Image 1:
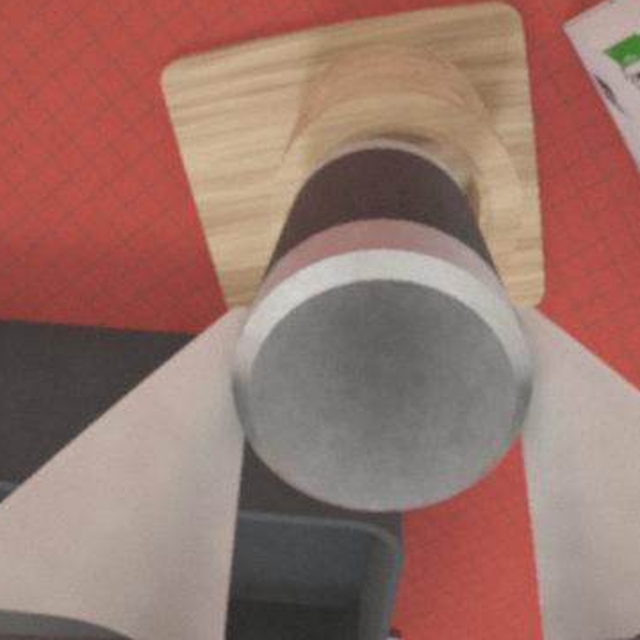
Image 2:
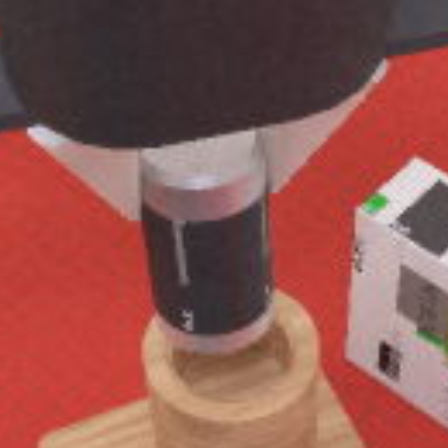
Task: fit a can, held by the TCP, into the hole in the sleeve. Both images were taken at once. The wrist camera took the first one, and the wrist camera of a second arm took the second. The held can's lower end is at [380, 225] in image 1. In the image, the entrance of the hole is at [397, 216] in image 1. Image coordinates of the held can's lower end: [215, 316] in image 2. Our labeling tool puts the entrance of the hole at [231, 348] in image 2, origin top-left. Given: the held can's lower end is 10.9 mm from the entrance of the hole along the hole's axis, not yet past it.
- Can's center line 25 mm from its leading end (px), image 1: [381, 281]
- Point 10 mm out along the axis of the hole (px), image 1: [398, 239]
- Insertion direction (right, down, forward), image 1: [0.03, -0.58, 0.81]
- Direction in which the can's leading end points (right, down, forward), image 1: [0.03, -0.48, 0.88]
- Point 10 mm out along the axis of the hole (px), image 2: [229, 324]
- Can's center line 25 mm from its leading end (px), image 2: [208, 243]
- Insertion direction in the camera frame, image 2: [0.00, 0.55, 0.83]
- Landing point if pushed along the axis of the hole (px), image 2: [217, 341]
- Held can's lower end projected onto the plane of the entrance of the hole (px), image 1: [380, 201]
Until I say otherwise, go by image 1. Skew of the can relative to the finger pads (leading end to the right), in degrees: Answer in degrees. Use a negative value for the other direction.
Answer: 0
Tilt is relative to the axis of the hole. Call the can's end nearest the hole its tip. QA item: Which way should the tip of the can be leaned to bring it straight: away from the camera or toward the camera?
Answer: The tip should be leaned 7° toward the camera.
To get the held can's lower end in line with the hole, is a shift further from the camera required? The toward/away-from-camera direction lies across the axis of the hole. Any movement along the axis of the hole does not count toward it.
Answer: Yes
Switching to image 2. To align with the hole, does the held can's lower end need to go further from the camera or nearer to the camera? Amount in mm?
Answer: 2.4 mm nearer
